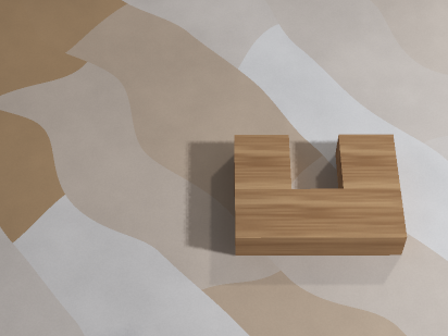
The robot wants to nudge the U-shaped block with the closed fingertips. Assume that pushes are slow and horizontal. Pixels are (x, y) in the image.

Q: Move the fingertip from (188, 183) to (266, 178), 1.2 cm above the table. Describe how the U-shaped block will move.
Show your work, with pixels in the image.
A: In the image, it goes mostly right.
The center of mass is at (316, 198).
The push's line passes above the center of mass.
Pushing right, above the center of mass, turns it clockwise.
Answer: It slides, and turns clockwise by about 15° (seen from above).
